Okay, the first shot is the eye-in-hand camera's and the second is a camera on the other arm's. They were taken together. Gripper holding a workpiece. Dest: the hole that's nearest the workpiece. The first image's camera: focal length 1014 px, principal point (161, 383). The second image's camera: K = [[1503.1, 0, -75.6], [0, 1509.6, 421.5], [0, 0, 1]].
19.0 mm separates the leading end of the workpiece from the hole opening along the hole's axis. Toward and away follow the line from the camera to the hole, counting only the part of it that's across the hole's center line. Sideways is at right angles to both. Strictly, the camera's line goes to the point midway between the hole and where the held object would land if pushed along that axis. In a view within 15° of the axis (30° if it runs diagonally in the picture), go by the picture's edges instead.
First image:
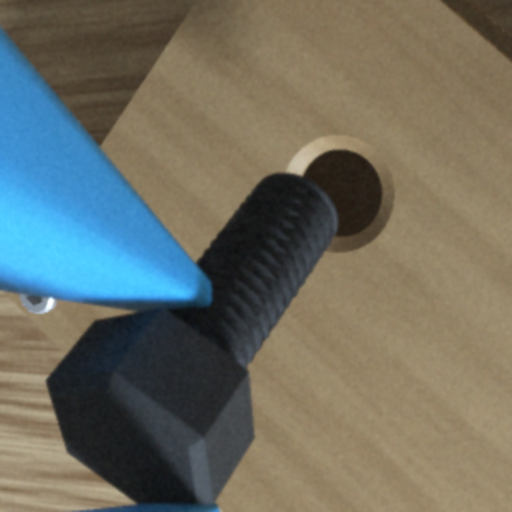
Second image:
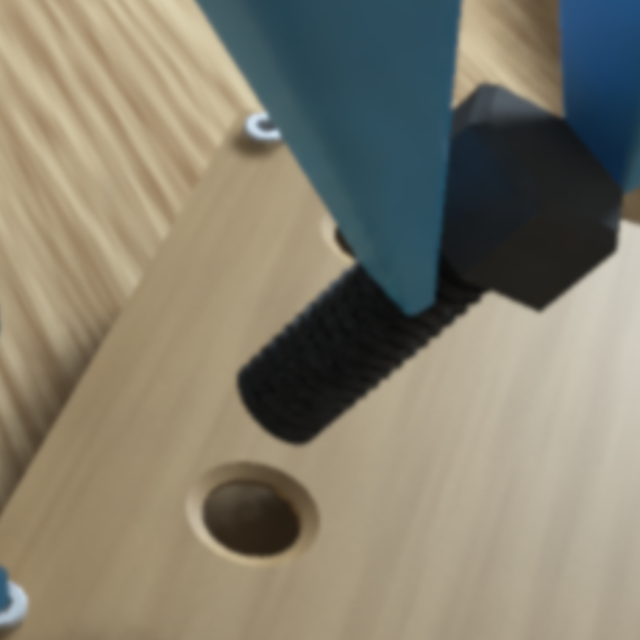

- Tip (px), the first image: (296, 209)
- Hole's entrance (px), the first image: (336, 194)
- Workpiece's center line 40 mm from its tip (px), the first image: (133, 437)
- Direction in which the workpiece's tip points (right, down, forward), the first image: [0.49, -0.68, 0.54]
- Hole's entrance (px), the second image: (253, 512)
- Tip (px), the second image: (274, 405)
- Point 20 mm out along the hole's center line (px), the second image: (284, 403)
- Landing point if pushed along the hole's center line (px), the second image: (245, 508)
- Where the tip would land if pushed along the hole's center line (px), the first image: (341, 190)

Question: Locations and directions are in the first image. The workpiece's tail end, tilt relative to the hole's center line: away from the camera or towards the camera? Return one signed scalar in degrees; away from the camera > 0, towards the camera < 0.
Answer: 19

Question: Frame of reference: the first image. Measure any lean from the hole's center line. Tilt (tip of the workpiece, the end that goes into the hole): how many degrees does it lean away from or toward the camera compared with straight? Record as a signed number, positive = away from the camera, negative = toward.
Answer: -19°

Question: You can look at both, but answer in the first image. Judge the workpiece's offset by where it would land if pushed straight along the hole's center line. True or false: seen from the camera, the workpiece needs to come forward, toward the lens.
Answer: False

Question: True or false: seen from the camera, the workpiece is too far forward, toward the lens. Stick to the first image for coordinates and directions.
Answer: True
